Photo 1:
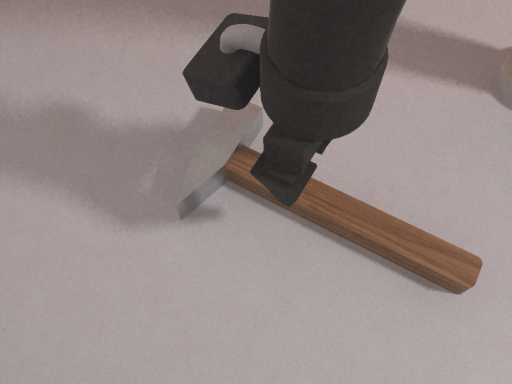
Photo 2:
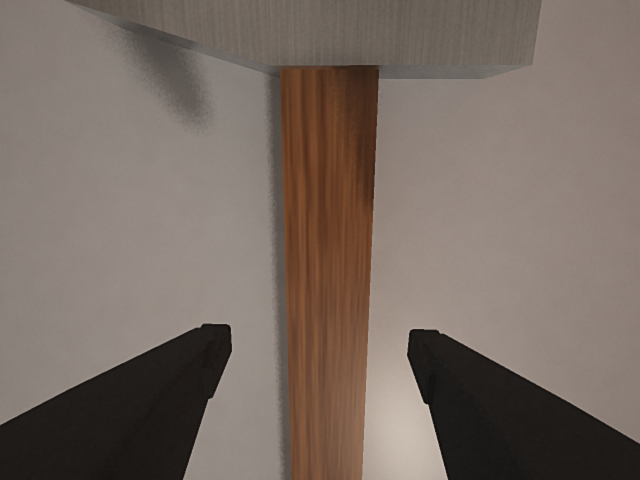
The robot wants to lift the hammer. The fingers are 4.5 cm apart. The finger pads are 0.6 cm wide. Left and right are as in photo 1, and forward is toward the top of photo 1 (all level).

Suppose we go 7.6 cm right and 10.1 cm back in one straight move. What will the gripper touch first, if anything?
Nothing
